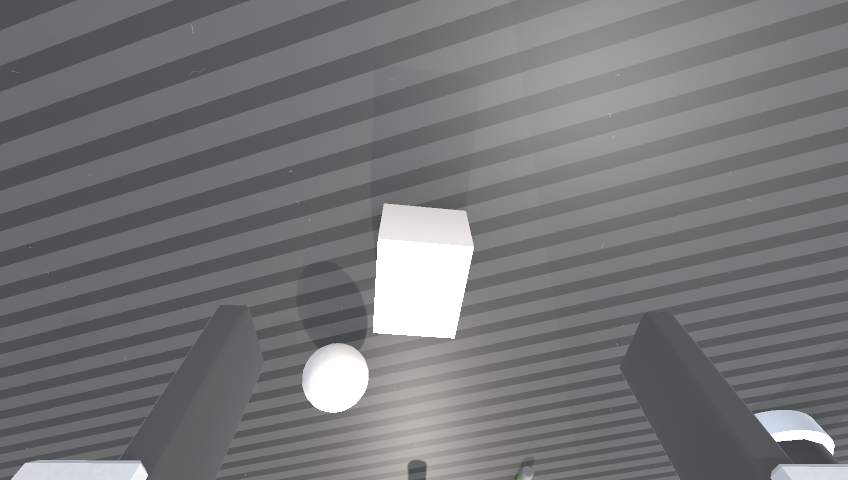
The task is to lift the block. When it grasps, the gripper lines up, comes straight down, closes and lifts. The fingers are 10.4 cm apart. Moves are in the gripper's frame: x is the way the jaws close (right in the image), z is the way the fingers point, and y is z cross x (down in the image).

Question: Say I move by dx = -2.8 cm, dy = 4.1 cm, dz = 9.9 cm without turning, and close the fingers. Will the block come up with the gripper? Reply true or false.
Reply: true

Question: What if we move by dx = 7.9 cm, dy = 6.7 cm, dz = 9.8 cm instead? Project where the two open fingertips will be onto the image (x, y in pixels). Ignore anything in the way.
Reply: (474, 295) and (647, 298)

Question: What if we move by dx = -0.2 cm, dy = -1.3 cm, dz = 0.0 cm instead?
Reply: (243, 297) and (635, 304)

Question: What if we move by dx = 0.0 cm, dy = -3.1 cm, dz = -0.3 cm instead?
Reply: (229, 244) and (674, 253)
